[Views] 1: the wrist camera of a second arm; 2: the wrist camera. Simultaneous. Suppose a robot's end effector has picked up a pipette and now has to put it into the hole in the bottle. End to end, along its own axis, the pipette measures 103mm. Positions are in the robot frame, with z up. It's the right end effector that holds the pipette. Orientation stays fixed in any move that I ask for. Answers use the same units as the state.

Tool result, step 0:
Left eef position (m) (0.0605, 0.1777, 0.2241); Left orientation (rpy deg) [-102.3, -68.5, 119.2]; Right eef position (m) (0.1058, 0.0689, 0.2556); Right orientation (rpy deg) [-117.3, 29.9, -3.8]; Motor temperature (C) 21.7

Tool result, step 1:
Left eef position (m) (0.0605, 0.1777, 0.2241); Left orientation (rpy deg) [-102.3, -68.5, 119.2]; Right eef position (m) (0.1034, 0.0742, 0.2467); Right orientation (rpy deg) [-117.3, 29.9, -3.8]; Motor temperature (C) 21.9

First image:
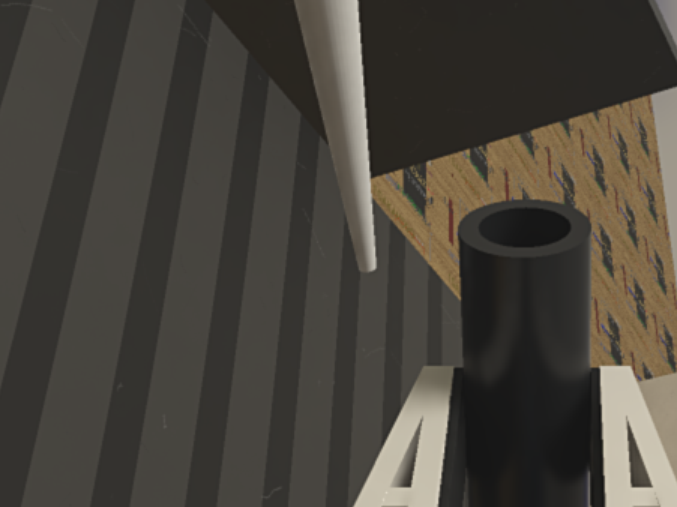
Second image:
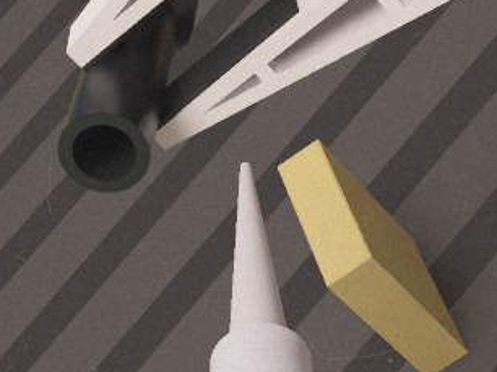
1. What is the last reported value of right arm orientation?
[-117.3, 29.9, -3.8]
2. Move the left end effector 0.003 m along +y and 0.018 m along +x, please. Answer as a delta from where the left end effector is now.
(0.0180, 0.0030, 0.0000)
